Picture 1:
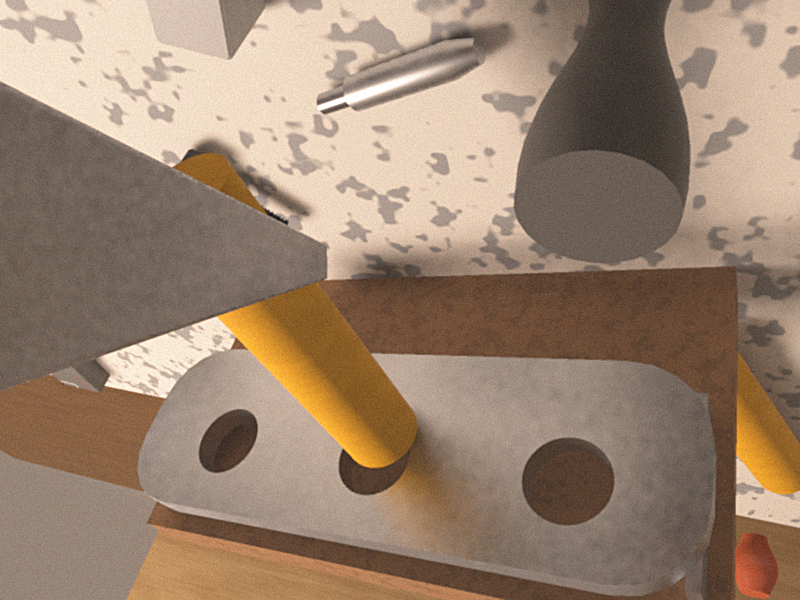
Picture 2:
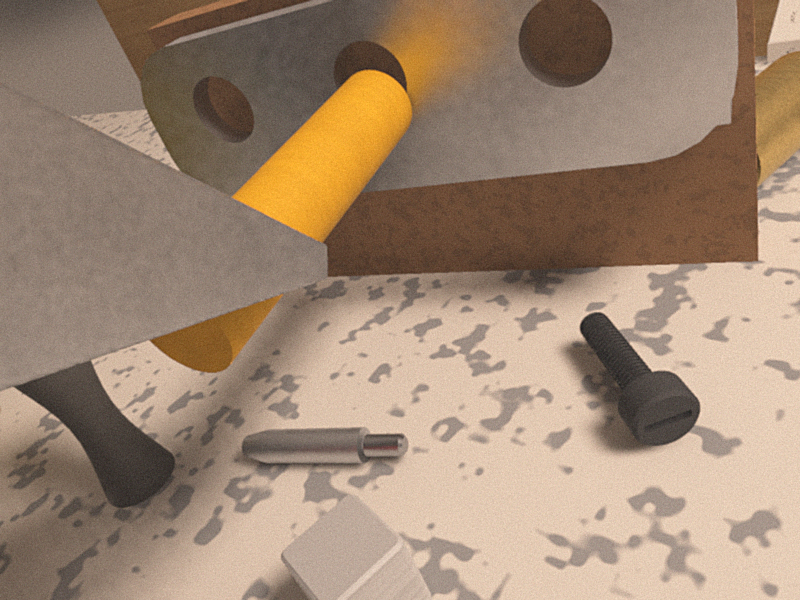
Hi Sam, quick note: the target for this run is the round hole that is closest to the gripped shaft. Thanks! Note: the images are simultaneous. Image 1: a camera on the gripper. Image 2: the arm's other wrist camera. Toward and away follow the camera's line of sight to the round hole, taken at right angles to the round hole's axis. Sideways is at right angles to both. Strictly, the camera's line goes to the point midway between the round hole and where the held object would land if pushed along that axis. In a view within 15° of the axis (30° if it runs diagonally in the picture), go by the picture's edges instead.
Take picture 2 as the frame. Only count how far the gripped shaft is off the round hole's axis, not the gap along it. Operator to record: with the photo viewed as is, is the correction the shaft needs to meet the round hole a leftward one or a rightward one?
Leftward
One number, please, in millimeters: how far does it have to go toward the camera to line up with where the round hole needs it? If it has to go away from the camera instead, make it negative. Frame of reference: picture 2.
+3.7 mm
